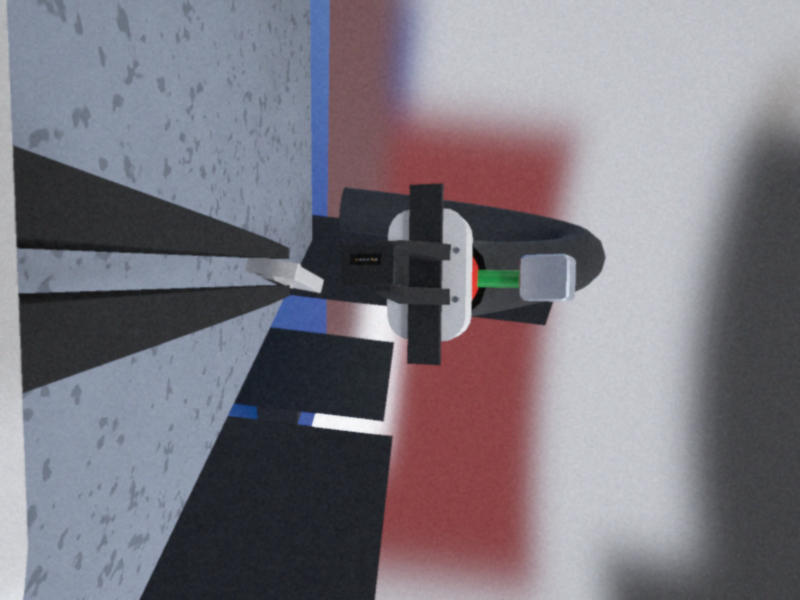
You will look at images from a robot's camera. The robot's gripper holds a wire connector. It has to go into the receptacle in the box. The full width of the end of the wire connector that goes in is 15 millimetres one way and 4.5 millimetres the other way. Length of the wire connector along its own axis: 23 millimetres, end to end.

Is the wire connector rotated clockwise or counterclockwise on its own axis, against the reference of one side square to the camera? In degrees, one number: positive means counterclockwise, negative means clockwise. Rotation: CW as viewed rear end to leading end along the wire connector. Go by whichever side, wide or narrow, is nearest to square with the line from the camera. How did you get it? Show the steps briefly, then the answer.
Across its leading end, its midline runs from (300,289) to (303,276)
Square to the camera, that would run from (299,288) to (305,277)
So it's rolled about 15° counterclockwise
So: 15

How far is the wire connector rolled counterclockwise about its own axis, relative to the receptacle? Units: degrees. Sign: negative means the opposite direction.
-9

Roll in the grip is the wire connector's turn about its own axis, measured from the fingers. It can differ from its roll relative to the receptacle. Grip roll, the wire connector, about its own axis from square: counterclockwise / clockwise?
Clockwise

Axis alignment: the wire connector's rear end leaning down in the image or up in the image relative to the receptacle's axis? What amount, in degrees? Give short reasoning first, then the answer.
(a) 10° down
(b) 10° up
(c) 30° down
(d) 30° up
Leading end at (302,282)
20 mm back along its center line: (275,269)
If it were straight, that would be at (272,281)
The difference has a component of 11.9 px up in the image
At about 3.28 px/mm, that's 11.9 / 3.28 = 3.6 mm
Its rear end leans asin(3.6 / 20) = 10° that way, so its leading end points down in the image
So: b

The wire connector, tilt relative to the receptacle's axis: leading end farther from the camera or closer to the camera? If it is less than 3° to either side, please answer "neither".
neither

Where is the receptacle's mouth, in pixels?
(365,259)

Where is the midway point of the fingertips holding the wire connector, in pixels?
(279,271)

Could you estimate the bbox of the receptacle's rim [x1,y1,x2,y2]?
[349, 253, 381, 264]

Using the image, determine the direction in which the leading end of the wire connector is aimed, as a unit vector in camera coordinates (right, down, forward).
[0.21, 0.17, 0.96]

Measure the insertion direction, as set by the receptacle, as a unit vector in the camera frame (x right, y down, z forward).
[0.26, -0.01, 0.97]

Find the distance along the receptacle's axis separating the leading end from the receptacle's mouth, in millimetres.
64.9

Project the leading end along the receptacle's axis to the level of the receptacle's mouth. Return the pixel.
(364,286)

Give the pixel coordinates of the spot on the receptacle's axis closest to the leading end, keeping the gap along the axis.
(303,245)
